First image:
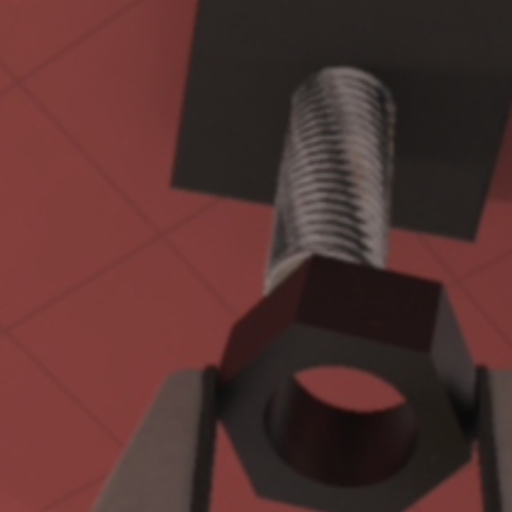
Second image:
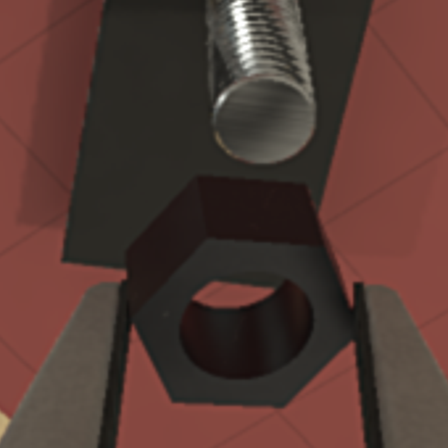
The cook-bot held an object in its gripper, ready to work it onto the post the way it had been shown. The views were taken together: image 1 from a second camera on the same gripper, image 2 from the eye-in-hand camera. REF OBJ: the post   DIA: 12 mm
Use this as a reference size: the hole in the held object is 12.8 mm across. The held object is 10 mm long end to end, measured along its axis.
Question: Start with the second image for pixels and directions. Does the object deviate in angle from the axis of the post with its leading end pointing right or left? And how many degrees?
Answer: Left, 5.2 deg
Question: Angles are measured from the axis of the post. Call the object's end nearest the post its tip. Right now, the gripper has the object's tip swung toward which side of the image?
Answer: Left
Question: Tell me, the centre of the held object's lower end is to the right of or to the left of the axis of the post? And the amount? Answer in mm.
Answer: Left, 4.5 mm
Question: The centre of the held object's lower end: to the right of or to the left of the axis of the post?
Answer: Left
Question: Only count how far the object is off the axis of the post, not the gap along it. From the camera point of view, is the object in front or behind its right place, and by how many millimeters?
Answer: Behind, 5.6 mm
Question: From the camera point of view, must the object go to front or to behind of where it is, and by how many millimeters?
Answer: To front, 5.6 mm
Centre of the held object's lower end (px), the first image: (357, 352)
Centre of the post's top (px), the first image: (322, 301)
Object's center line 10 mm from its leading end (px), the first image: (340, 427)
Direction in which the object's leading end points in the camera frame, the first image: [0.14, -0.55, 0.82]
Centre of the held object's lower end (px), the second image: (233, 256)
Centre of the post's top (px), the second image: (264, 121)
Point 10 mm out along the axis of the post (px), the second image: (270, 174)
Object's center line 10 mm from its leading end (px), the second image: (246, 325)
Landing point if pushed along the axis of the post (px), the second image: (228, 167)
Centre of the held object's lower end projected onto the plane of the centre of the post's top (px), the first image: (364, 251)
